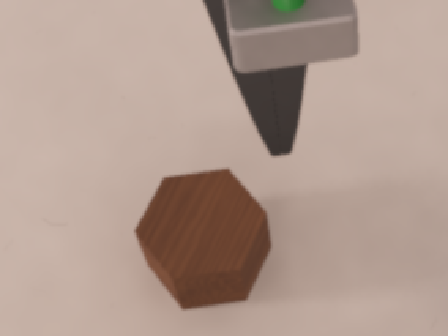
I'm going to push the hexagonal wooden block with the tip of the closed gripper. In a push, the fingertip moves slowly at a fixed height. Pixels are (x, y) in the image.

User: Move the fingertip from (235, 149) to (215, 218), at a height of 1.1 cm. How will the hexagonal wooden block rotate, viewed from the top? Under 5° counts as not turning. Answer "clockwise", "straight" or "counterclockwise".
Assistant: straight
